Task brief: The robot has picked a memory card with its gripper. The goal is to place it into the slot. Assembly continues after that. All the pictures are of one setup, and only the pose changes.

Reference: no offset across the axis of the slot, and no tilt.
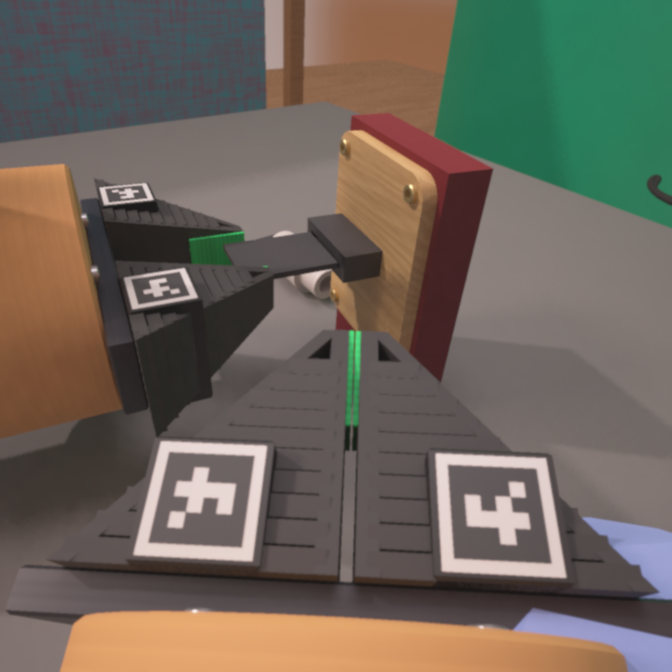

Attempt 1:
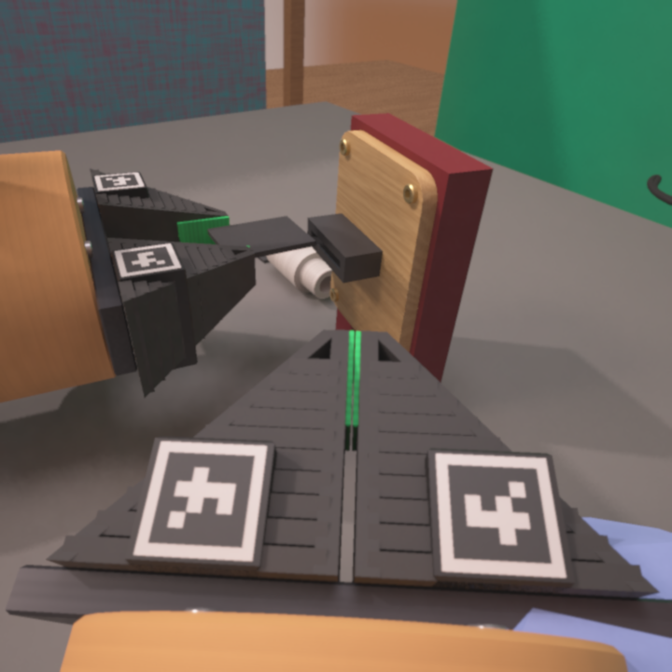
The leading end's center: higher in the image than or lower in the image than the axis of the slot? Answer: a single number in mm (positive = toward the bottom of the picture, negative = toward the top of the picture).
-7.8

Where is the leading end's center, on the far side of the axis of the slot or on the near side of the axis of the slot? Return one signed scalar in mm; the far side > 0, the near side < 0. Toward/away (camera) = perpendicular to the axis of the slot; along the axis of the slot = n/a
+17.6

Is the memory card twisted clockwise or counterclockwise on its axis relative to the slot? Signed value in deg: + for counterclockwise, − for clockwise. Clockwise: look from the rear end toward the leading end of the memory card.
+1.1

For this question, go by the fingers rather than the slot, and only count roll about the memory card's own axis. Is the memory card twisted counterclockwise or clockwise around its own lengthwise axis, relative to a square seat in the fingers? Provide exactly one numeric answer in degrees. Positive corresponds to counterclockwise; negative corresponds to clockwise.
0.0

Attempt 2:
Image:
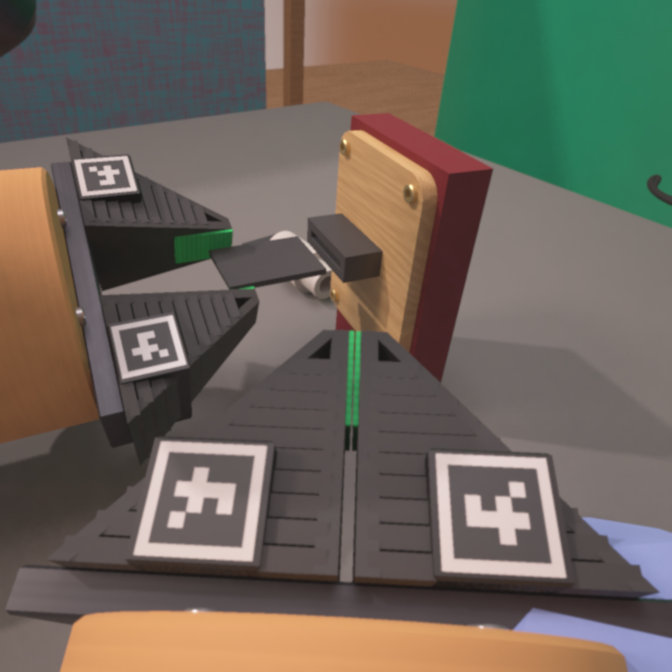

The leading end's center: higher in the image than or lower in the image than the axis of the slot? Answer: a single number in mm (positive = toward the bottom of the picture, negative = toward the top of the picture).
+1.1

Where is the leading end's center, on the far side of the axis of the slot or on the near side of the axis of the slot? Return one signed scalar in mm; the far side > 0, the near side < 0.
-2.4

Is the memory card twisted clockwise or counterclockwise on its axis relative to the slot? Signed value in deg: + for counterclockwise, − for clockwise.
-0.9

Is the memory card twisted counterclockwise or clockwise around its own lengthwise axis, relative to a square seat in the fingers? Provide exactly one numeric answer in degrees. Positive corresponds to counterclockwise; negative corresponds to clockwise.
+21.8

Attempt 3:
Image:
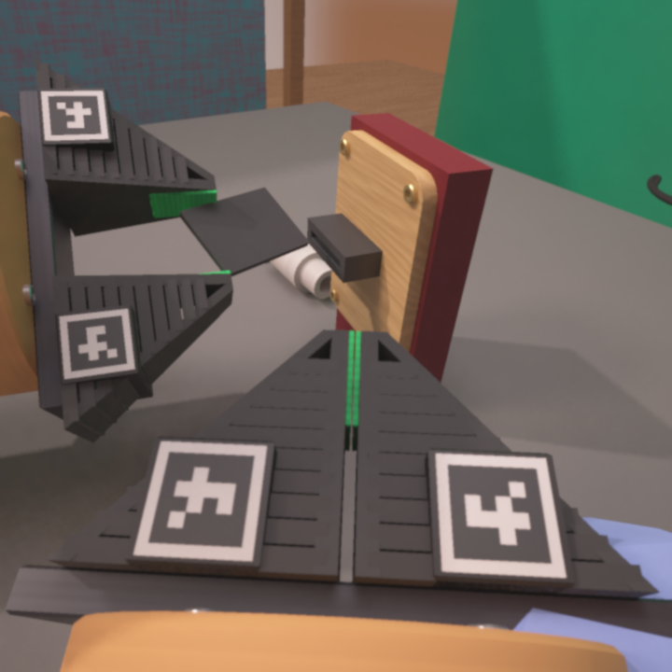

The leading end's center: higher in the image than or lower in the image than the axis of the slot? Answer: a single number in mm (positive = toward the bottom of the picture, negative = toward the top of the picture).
-12.4

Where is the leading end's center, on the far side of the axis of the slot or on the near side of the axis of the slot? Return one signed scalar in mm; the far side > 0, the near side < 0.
-6.6

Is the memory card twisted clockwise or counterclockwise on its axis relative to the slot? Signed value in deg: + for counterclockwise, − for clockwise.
-28.1

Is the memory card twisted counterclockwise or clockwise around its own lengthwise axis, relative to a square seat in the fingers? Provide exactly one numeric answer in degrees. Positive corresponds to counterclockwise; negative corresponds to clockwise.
+12.8

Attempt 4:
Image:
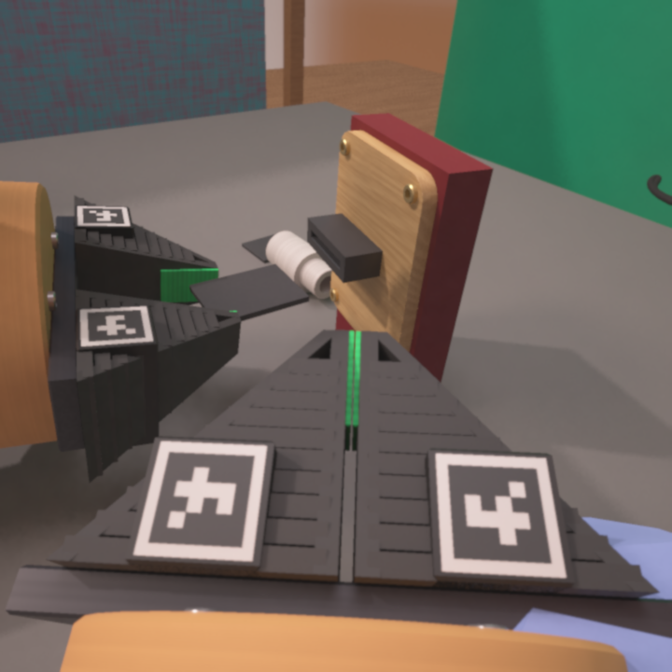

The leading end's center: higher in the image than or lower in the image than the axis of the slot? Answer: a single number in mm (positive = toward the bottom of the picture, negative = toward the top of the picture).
+9.2

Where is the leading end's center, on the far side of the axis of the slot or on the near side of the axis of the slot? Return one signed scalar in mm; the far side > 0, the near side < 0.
+1.9

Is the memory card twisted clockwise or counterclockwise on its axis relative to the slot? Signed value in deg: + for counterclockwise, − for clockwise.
0.0

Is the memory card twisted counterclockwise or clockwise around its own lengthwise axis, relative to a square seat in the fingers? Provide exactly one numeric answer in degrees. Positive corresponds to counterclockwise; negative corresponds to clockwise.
-0.3
